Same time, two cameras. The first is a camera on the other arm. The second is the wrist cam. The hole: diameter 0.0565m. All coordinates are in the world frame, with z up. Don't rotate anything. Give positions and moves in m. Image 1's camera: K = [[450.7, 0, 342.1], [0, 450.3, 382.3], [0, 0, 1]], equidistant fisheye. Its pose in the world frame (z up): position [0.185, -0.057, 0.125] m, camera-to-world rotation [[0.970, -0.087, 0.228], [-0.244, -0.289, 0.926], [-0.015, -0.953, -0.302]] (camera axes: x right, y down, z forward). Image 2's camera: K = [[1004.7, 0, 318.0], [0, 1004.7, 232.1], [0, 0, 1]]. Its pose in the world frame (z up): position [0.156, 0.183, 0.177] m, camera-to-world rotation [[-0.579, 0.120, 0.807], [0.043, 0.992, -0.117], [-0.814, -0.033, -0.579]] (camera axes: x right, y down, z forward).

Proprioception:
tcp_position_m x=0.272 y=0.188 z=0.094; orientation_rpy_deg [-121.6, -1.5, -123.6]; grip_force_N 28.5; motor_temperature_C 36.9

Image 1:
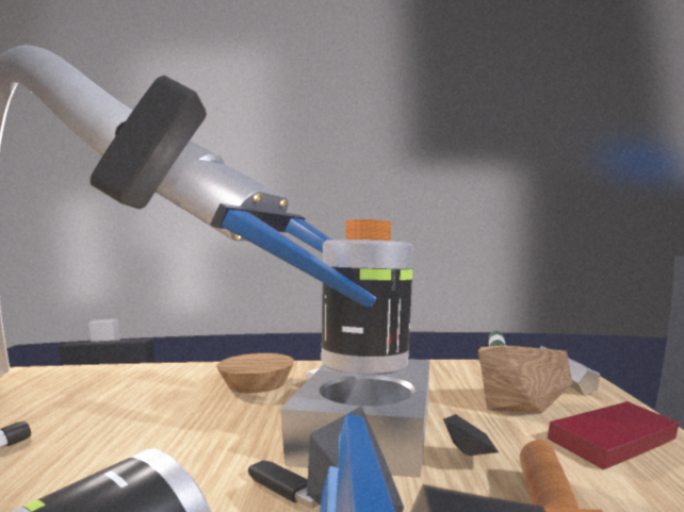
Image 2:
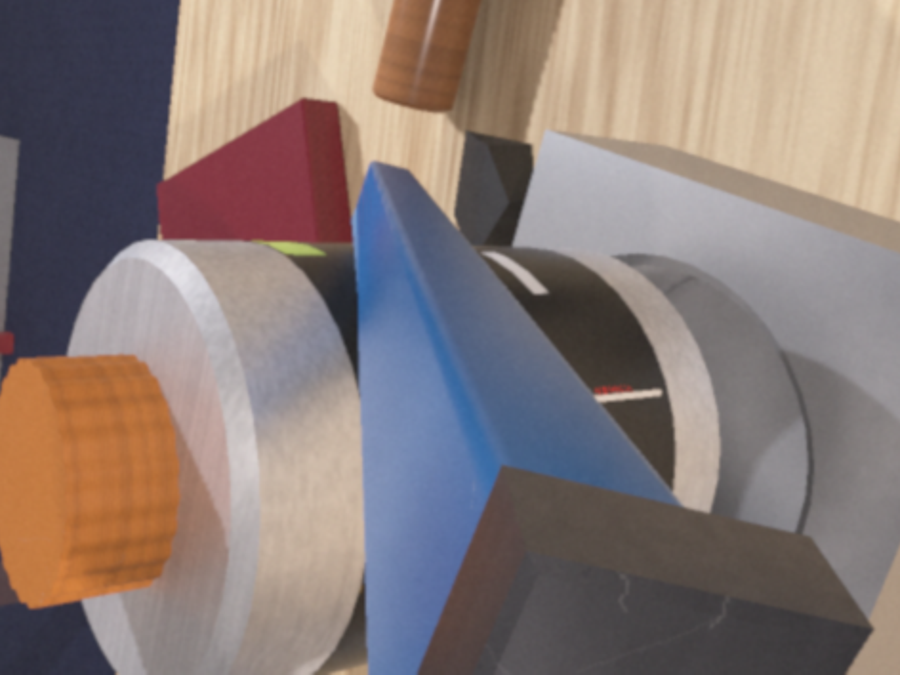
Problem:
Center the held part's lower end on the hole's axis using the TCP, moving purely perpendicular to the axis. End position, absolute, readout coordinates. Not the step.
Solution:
x=0.275 y=0.192 z=0.094
